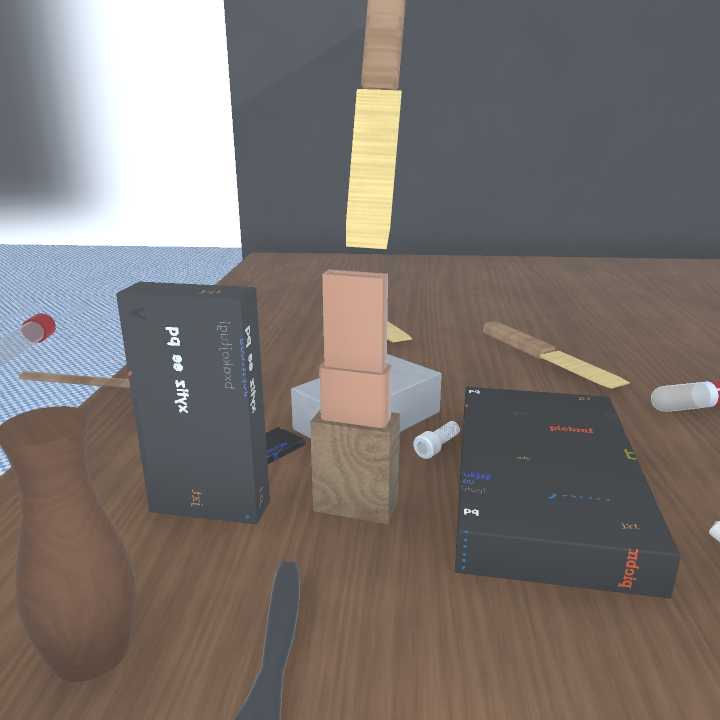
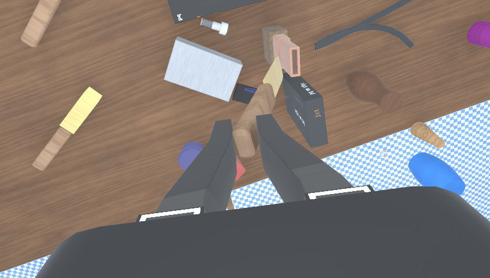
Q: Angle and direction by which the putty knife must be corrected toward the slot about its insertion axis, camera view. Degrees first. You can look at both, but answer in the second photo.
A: 9° clockwise

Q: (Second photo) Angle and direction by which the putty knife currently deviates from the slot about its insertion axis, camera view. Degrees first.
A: 9° counterclockwise

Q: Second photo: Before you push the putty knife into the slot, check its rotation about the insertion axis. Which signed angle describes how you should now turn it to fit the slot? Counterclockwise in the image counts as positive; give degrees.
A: -9°

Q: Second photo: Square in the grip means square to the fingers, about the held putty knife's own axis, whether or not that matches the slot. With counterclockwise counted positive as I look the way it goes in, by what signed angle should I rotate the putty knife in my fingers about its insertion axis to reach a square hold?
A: -9°

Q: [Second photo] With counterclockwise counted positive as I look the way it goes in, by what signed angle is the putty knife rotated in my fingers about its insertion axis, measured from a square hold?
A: 9°

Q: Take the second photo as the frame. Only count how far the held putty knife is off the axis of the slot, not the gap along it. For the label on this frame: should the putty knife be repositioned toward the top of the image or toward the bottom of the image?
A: Top

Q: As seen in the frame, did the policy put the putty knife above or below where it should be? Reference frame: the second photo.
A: Below

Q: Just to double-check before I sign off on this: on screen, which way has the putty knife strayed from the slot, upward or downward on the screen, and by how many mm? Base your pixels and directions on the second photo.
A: Downward, 1 mm

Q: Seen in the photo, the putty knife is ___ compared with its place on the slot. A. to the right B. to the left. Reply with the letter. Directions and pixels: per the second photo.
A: B

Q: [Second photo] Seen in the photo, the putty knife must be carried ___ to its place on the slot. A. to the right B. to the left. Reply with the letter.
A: A

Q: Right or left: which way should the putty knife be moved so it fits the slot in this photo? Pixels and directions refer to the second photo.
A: right

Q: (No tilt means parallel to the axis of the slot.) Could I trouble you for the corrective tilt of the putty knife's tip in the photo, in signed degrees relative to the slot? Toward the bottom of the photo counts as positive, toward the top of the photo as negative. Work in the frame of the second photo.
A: +3°

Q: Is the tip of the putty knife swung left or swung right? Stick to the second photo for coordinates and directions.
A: It's swung right.

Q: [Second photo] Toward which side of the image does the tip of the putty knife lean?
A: Right
